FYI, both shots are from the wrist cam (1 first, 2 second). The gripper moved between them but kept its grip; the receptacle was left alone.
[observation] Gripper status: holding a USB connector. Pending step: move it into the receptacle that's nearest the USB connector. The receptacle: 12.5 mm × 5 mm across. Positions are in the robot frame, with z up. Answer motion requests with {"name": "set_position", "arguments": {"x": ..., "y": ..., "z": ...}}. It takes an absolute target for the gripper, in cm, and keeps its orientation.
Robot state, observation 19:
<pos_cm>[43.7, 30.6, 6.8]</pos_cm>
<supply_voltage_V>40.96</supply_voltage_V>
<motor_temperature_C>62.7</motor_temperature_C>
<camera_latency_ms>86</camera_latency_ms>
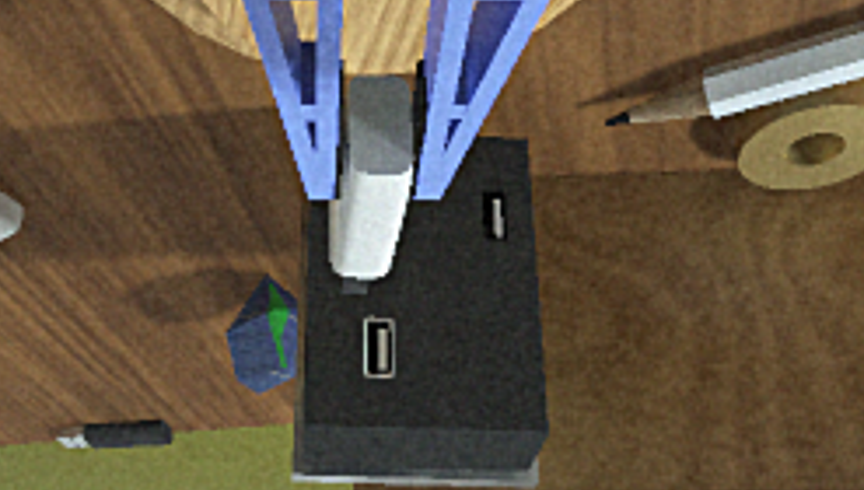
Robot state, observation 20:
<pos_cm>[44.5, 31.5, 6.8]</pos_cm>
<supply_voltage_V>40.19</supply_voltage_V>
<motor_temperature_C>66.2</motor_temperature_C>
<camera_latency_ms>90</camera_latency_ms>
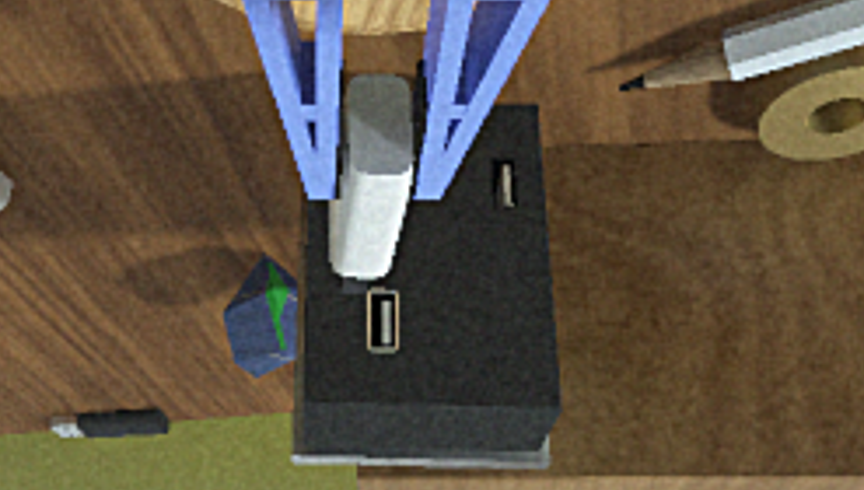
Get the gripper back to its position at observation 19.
{"name": "set_position", "arguments": {"x": 43.7, "y": 30.6, "z": 6.8}}

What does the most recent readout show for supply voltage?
40.19 V
